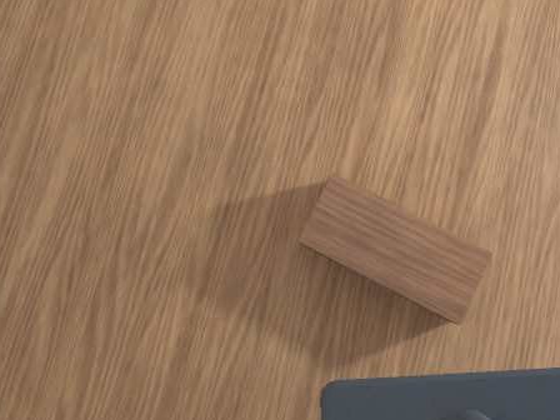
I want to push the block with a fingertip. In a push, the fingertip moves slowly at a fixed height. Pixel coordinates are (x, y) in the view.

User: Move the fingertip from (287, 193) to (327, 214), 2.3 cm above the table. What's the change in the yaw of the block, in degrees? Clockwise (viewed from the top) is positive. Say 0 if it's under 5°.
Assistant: 0
